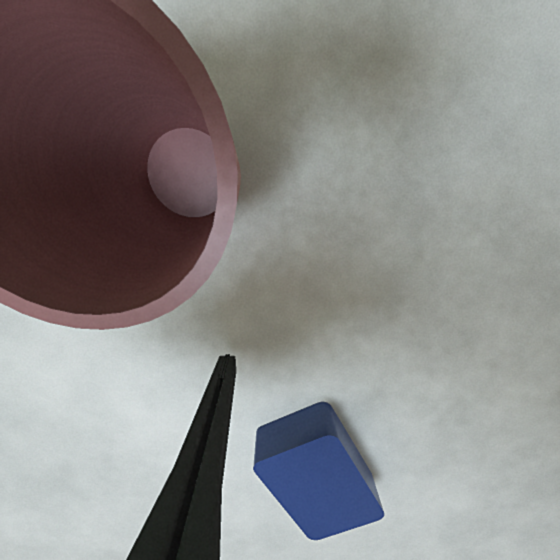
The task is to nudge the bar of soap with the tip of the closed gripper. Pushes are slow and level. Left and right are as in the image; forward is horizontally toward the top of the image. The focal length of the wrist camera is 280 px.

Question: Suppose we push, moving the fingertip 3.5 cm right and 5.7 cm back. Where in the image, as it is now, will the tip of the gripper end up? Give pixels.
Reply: (295, 443)

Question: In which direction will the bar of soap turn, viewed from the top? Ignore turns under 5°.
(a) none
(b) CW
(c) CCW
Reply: a

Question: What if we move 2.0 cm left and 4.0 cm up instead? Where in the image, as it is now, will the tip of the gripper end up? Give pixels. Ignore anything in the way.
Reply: (157, 428)
